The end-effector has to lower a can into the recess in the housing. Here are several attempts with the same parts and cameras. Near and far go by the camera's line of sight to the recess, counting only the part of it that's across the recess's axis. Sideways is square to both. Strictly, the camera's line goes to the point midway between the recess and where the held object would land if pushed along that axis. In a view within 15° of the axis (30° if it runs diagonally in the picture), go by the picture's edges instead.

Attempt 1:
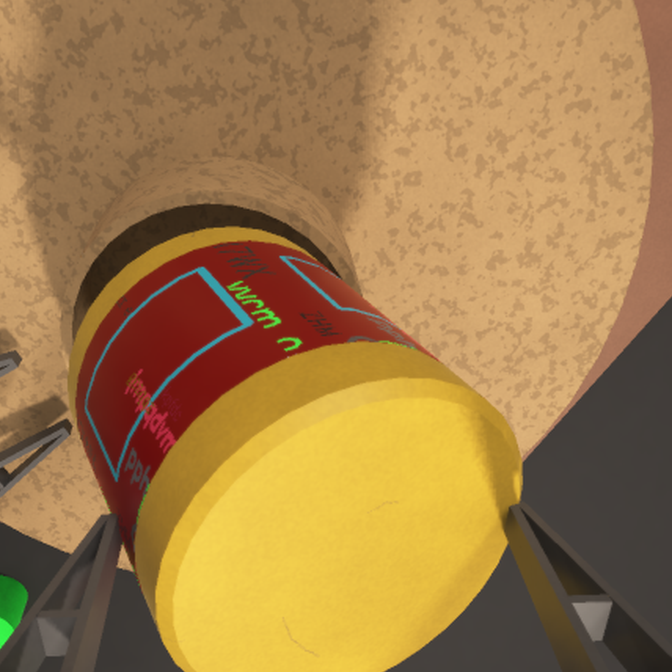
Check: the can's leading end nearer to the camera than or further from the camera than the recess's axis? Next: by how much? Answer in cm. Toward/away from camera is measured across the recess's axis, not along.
0.0 cm
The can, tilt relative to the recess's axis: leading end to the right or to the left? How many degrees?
Left, 21.9 degrees
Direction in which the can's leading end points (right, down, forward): [-0.38, -0.57, 0.73]

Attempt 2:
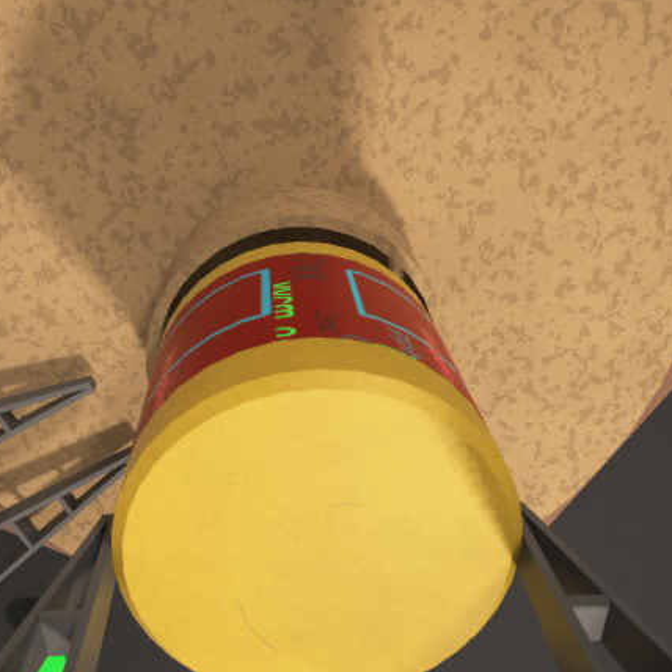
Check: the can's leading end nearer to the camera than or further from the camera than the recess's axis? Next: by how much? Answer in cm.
0.0 cm
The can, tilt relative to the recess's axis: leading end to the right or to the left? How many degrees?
0.0 degrees
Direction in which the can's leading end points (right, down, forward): [-0.01, -0.54, 0.84]

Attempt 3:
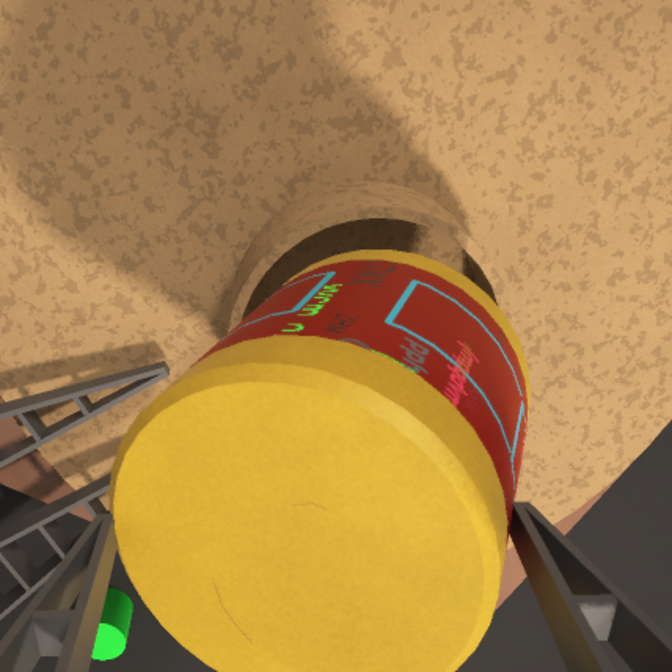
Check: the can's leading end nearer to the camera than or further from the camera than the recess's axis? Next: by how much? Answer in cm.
0.0 cm
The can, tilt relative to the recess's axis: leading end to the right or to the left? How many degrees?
Right, 18.6 degrees
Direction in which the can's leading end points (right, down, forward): [0.34, -0.50, 0.80]

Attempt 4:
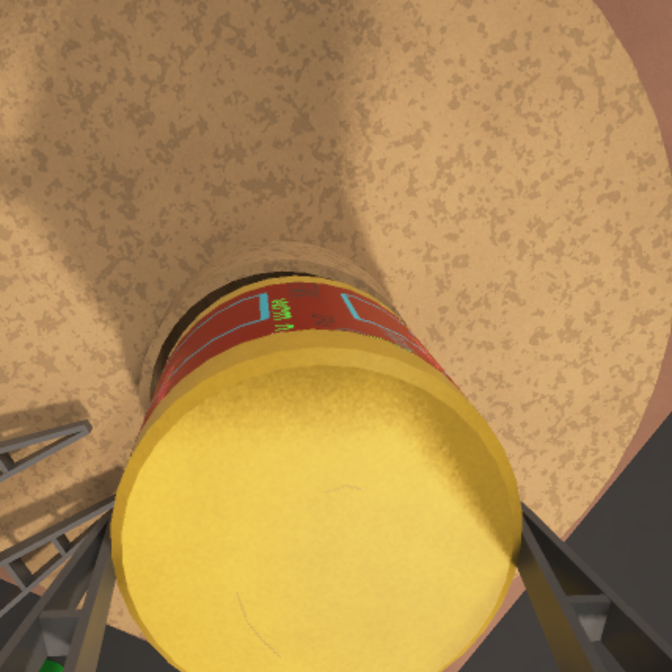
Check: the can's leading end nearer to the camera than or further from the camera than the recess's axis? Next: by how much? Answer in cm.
Nearer, 0.2 cm
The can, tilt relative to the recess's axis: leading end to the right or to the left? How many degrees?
Left, 0.9 degrees
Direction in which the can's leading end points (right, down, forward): [-0.02, -0.41, 0.91]

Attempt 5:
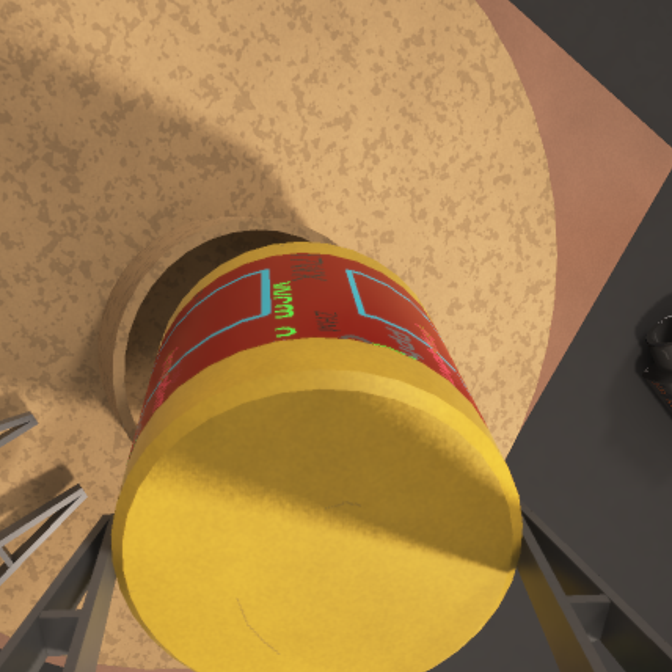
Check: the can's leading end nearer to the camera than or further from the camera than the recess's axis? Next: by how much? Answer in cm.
Further, 0.4 cm
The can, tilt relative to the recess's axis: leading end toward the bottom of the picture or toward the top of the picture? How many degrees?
Up, 20.2 degrees
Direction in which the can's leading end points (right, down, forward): [-0.01, -0.54, 0.84]

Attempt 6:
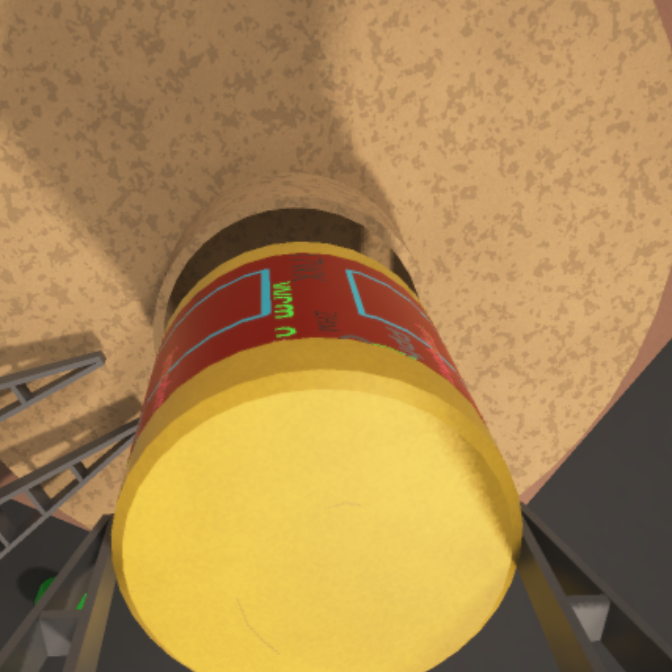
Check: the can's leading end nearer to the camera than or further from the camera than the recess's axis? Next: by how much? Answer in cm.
0.0 cm
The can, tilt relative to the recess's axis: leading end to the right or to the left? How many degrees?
0.0 degrees
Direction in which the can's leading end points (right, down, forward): [-0.01, -0.54, 0.84]

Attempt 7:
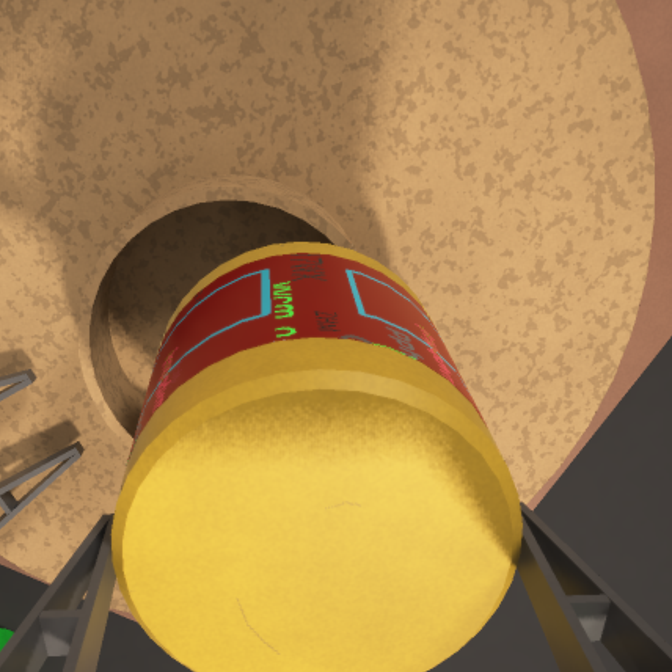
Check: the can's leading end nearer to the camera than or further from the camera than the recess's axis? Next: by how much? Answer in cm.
Further, 0.6 cm
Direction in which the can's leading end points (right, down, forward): [-0.01, -0.54, 0.84]

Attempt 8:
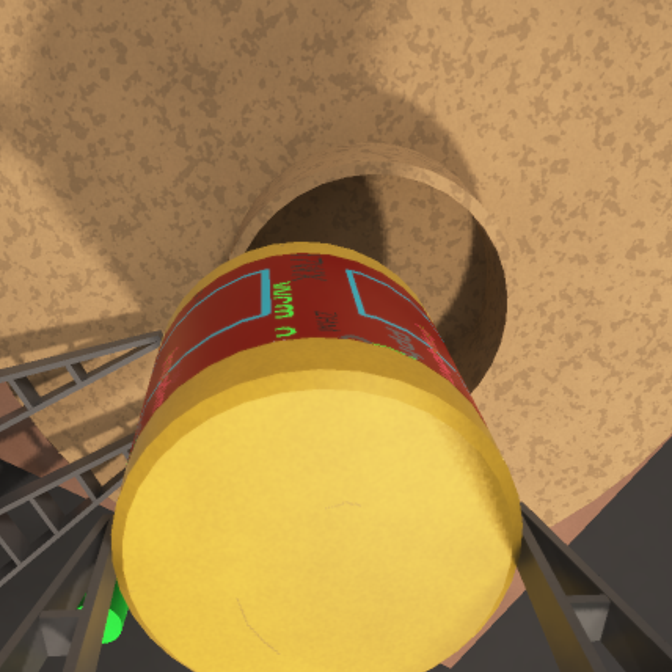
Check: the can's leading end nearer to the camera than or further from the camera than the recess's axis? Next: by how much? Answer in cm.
Further, 0.7 cm
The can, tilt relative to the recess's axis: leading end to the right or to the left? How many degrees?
Left, 3.1 degrees
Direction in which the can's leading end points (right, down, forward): [-0.01, -0.54, 0.84]
